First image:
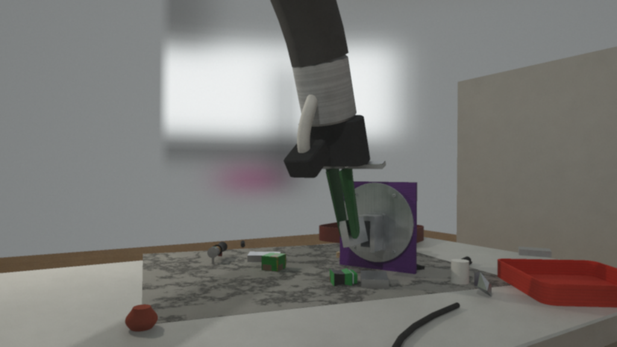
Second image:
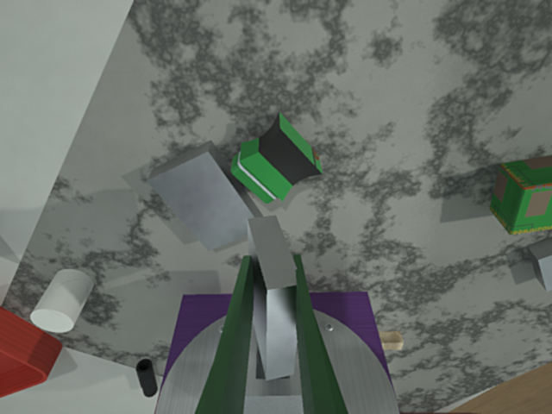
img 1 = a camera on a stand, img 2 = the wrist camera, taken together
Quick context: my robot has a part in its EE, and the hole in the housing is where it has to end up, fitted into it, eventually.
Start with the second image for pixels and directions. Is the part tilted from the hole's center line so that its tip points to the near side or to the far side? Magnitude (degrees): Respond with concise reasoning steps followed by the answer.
If it were straight, the part would be seen about 31° from end-on
It's seen about 33° from end-on
Its rear end leans 33 - 31 = 2° to the far side, so its tip points to the near side
Final answer: near side, 2 degrees
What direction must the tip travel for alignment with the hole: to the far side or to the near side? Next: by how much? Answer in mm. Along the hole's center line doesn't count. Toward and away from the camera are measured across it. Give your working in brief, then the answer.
The second image: tip at x=270, y=338, hole at x=272, y=337
The first image: tip at x=362, y=229, hole at x=365, y=233
Let g be the gap along the axis, d the offset away from the second image's camera, and s the offset to the right in the second image
s ≈ -1.0 mm
In the second image it looks -0.2 mm out along the axis: 0.52 g + 0.85 d = -0.2
In the first image it looks -7.1 mm across the axis (down is positive): 0.96 d - 0.28 s = -7.1
Solving: g = 12.2 mm, d = -7.7 mm
Final answer: far side, 7.7 mm
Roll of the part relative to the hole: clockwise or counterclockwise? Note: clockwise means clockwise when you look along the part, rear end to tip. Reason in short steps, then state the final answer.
Across its tip, its midline runs from x=257, y=341 to x=282, y=335
Matched to the hole, that would run from x=257, y=338 to x=283, y=338
So it's rolled about 13° counterclockwise
Final answer: counterclockwise
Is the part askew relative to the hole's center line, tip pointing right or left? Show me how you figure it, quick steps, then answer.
Tip at x=270, y=338
50 mm back along its center line: x=272, y=247
If it were straight, that would be at x=267, y=250
The difference has a component of 5.2 px right
At about 3.13 px/mm, that's 5.2 / 3.13 = 1.7 mm
Its rear end leans asin(1.7 / 50) = 2° that way, so its tip points left
Final answer: left
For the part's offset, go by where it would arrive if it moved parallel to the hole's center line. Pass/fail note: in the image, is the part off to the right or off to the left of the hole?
Off to the left
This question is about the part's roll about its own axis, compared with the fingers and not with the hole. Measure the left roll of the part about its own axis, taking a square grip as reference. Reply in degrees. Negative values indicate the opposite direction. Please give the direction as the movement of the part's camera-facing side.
-13
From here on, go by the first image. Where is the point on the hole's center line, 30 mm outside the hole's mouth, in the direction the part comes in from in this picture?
x=356, y=236
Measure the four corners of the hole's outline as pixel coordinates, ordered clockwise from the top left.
x=360, y=220, x=370, y=221, x=369, y=247, x=360, y=246
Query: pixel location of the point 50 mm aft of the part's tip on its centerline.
x=344, y=234
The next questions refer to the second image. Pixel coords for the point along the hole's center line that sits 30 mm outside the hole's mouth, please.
x=271, y=295
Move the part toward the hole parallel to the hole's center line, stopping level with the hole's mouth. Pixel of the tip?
x=270, y=354
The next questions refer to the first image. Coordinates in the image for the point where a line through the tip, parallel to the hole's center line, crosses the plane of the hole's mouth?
x=365, y=228
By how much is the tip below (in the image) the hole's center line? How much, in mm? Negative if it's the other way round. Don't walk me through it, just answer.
-7.2
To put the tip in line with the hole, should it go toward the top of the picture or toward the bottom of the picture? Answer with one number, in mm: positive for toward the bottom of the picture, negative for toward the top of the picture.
7.2
